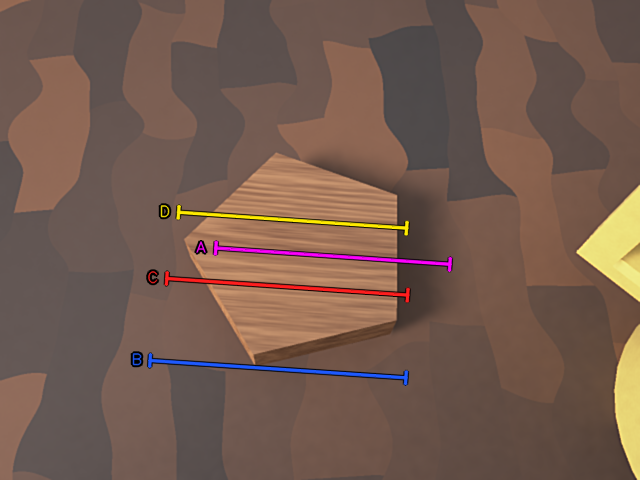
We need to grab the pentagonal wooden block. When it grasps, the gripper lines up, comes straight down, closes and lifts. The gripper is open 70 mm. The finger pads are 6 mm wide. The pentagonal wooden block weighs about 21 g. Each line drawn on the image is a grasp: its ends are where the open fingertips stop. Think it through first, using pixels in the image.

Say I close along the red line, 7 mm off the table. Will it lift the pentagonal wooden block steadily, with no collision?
Open fingertips: (166, 278) and (407, 295)
Way in: clear.
The fingers overlap it by 5 mm from their tips.
Width at the pads: 55 mm
Once gripped, the pads press on it about 20° from head-on.
Weight: about 21 g
Center of mass: (301, 256), 10 mm horizontally from the middle of where it's gripped
The pads can hold that.
Answer: Yes.
